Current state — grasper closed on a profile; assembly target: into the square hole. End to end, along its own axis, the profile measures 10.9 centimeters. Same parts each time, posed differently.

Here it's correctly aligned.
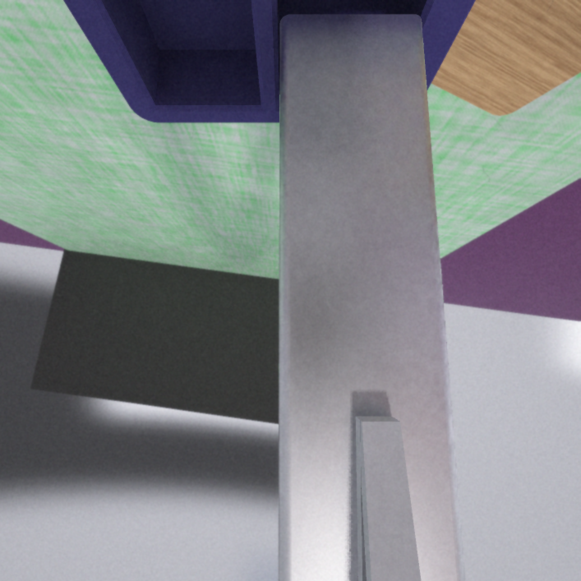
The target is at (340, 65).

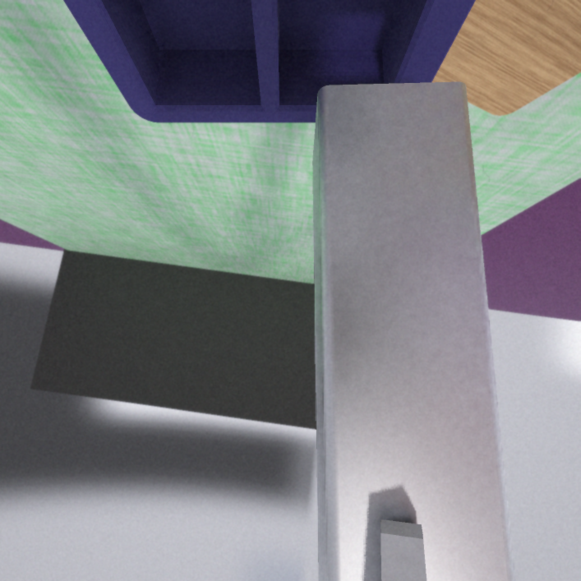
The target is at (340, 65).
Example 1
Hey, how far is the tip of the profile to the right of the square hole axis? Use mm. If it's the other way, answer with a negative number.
8.0
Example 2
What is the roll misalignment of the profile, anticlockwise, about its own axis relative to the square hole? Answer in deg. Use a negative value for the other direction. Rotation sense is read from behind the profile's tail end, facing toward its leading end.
2
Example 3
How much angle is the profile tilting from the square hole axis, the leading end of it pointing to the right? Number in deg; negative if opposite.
0
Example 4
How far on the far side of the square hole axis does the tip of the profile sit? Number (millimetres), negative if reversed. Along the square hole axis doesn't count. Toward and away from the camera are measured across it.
2.1

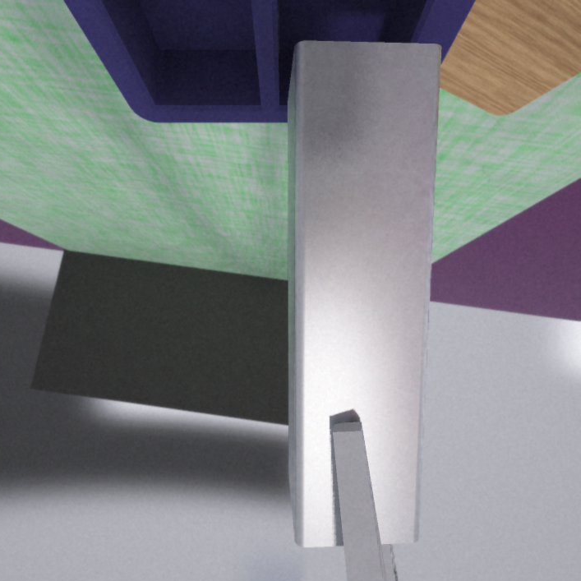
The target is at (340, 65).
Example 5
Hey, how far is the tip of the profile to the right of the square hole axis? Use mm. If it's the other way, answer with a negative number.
2.8
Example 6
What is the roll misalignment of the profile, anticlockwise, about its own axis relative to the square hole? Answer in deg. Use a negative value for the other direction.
-3
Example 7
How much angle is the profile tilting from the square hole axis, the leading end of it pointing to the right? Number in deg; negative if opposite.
3
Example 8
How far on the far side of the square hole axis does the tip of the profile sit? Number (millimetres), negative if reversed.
-2.0

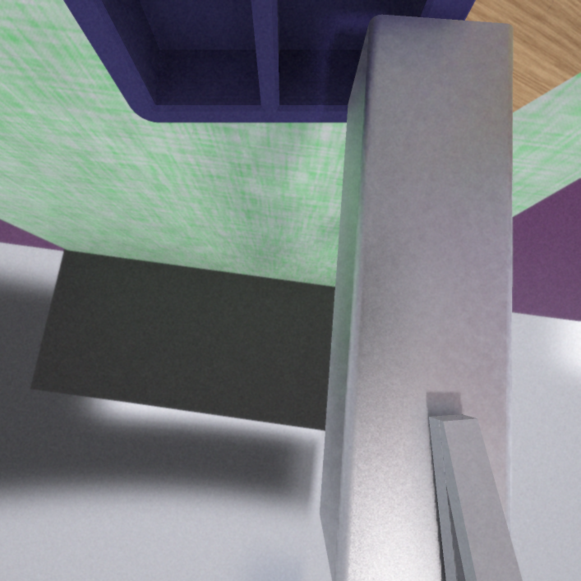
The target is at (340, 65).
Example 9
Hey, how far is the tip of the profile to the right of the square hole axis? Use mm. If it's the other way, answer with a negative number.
18.1
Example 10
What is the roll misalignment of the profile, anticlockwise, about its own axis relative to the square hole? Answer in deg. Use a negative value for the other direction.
0
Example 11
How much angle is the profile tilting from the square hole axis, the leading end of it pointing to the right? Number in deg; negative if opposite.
5
